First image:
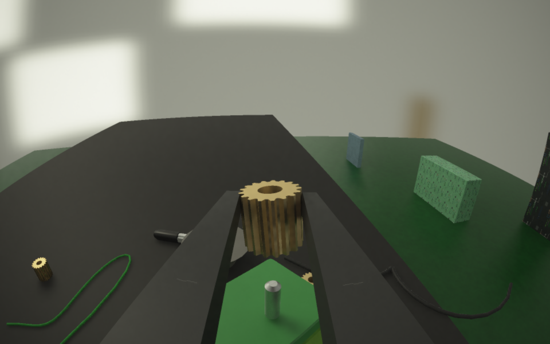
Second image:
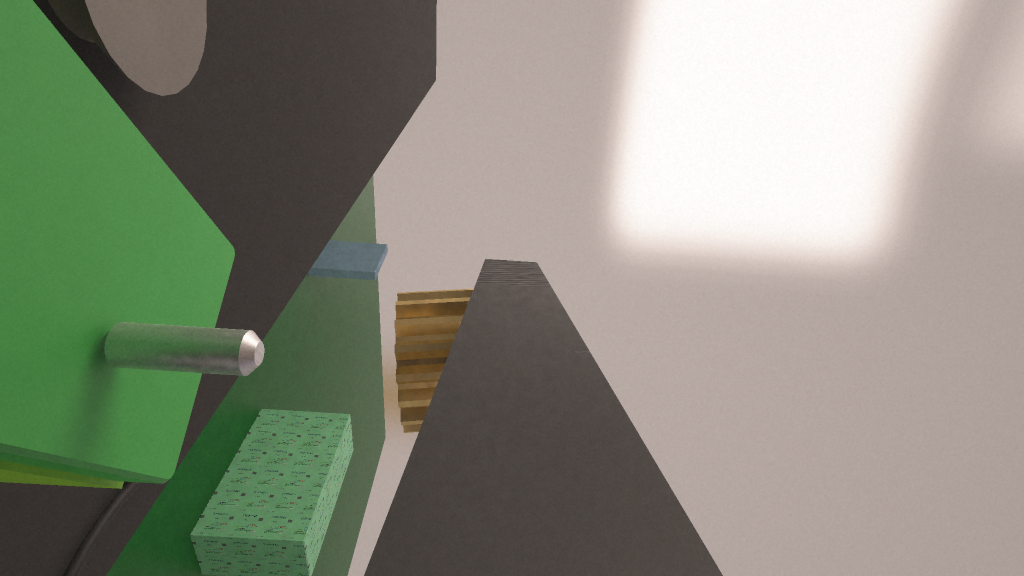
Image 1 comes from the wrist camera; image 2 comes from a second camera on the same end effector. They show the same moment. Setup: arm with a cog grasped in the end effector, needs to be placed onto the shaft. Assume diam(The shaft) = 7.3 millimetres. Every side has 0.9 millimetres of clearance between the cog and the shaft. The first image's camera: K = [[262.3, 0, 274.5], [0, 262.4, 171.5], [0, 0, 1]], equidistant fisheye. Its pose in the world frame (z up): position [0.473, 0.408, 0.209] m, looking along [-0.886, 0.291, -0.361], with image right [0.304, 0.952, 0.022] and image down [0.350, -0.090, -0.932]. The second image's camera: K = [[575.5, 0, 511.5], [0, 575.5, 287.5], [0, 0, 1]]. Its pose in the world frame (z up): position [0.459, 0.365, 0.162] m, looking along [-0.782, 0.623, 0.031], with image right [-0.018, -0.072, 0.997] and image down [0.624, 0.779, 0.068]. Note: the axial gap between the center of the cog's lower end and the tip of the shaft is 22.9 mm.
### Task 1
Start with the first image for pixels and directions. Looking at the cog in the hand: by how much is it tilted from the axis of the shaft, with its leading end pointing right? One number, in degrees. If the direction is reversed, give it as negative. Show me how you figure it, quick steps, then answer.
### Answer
Leading end at (274, 241)
20 mm back along its center line: (270, 193)
If it were straight, that would be at (275, 196)
The difference has a component of 5.0 px left
At about 2.8 px/mm, that's 5.0 / 2.8 = 1.8 mm
Its tail end leans asin(1.8 / 20) = 5° that way, so its leading end points right
Answer: +5
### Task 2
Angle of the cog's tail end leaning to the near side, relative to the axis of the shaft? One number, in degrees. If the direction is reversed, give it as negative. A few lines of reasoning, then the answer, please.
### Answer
If it were straight, the cog would be seen about 54° from end-on
It's seen about 60° from end-on
Its tail end leans 60 - 54 = 6° to the far side, so its leading end points to the near side
Answer: -6
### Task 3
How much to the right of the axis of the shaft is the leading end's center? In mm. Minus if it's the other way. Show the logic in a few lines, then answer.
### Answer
Leading end at (274, 241), shaft at (273, 283)
Gap along the axis ≈ 22.9 mm
Pushed straight on, it lands at (273, 282)
Its miss has a component of 0.0 px left
Scale that way ≈ 2.29 px/mm
Offset = 0.0 / 2.29 = 0.0 mm
Answer: 0.0
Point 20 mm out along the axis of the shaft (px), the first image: (273, 248)
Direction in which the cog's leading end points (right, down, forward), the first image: [0.07, 0.96, 0.26]
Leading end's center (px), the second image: (402, 361)
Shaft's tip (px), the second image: (259, 353)
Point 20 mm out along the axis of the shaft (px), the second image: (384, 361)
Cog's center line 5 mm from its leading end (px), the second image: (433, 359)
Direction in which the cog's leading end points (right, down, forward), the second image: [-0.99, 0.05, -0.10]
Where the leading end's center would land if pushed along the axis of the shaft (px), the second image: (260, 352)
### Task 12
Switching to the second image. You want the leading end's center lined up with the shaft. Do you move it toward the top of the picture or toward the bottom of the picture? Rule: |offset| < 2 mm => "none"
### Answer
none
